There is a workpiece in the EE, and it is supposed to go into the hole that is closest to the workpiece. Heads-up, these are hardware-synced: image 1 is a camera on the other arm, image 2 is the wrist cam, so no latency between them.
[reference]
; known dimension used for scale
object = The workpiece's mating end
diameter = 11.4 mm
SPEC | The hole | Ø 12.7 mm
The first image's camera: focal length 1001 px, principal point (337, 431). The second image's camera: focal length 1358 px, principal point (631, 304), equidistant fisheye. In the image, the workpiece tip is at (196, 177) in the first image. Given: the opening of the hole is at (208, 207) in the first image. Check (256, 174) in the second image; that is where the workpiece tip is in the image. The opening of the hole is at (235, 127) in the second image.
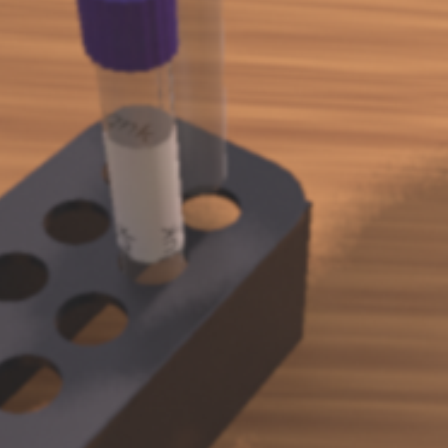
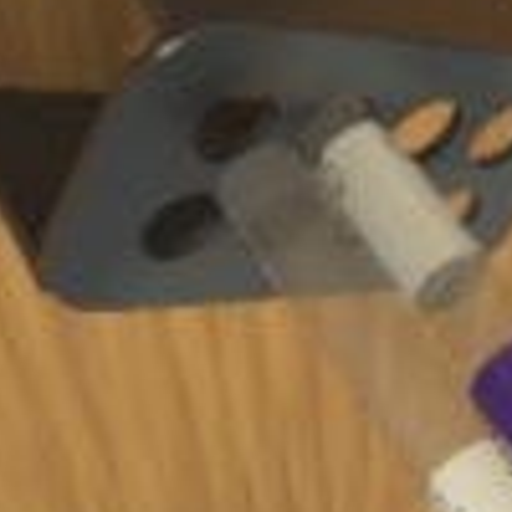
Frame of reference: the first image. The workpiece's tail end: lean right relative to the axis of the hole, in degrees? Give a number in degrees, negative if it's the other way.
0

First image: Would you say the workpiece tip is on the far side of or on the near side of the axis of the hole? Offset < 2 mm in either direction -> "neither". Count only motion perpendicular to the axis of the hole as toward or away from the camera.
neither
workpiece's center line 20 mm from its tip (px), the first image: (191, 85)
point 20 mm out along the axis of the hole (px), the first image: (204, 121)
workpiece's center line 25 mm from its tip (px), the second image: (353, 314)
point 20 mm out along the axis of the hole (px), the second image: (308, 234)
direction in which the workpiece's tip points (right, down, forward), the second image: [-0.59, -0.71, 0.37]
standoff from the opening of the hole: 6.7 mm
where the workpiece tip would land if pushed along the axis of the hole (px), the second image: (233, 139)
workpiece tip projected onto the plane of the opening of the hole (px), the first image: (197, 204)
